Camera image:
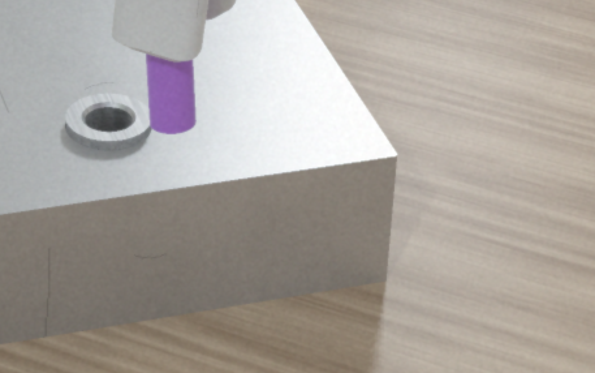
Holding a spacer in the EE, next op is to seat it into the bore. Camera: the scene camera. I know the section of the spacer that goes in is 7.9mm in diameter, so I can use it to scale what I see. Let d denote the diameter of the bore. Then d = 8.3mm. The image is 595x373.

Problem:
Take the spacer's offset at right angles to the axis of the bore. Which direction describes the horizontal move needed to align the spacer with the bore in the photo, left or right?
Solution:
Left
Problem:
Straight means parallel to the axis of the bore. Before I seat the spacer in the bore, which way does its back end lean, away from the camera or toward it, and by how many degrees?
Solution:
Away from the camera, by 3 degrees.
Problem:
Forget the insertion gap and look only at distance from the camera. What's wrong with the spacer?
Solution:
Too close to the camera.
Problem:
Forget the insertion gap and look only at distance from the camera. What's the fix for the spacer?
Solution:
Move it away from the camera.
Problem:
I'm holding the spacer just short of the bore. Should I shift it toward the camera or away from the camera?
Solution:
I should shift it away from the camera.
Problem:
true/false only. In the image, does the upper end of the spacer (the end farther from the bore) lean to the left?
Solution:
true
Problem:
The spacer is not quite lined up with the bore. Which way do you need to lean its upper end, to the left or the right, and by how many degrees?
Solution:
To the right, 4°
